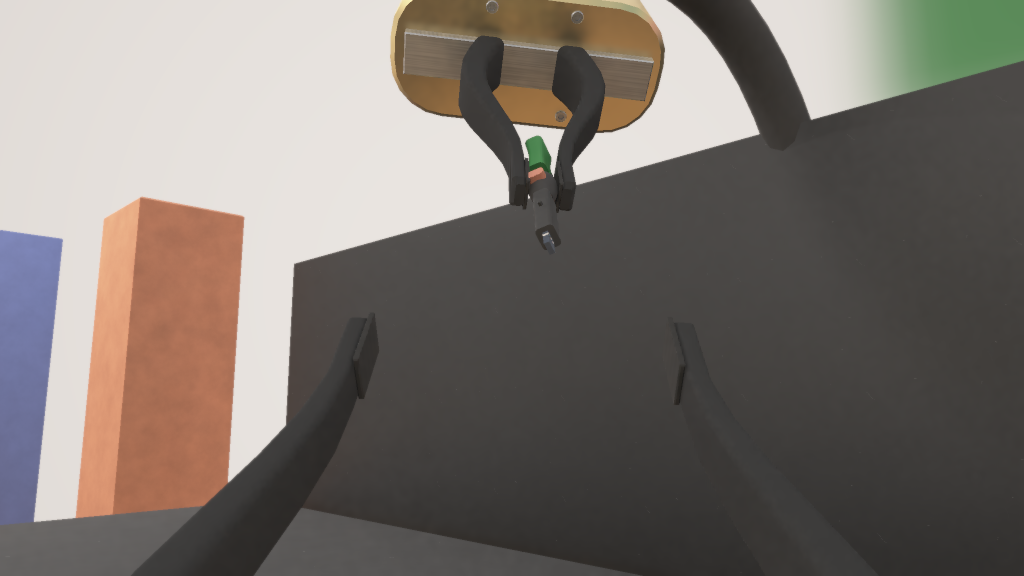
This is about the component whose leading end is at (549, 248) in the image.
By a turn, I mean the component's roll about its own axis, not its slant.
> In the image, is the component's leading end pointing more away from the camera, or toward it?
Toward
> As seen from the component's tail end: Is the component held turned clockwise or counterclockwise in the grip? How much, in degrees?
32 degrees clockwise
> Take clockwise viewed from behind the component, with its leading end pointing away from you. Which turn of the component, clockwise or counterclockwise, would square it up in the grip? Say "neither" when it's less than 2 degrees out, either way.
Counterclockwise
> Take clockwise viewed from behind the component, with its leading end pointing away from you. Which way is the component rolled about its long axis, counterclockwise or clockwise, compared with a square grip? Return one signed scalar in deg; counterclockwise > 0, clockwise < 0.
-32
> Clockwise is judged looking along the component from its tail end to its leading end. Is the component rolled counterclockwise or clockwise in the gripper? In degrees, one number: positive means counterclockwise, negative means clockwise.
-32
